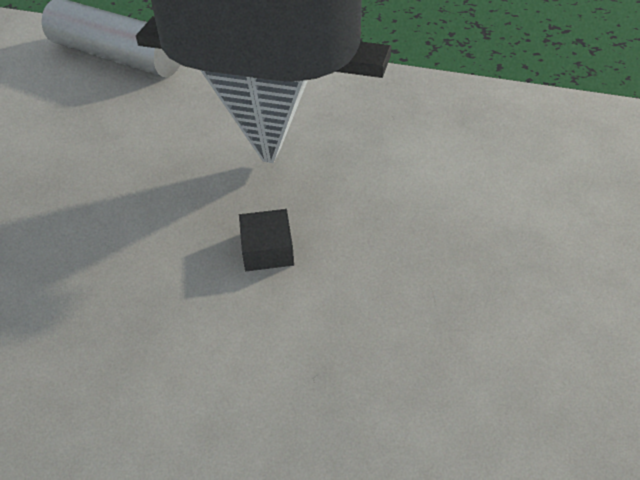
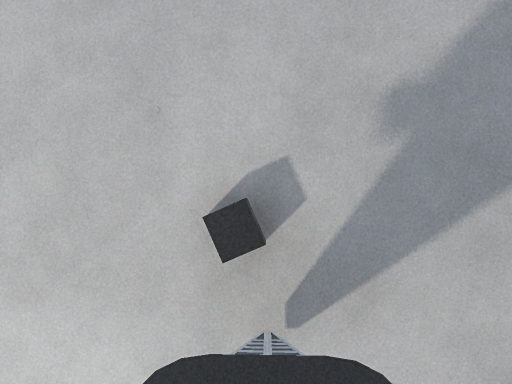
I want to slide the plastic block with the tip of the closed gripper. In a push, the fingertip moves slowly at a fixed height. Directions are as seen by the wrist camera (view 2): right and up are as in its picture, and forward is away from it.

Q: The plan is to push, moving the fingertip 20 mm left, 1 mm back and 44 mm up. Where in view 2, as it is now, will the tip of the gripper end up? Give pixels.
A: (225, 253)

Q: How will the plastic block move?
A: It slides, and turns clockwise by about 30° (seen from above).

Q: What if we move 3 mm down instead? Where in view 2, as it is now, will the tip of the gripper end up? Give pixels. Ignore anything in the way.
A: (267, 351)

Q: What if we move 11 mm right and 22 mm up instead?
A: (290, 297)

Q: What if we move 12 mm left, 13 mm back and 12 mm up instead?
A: (241, 331)

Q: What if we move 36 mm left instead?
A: (193, 344)
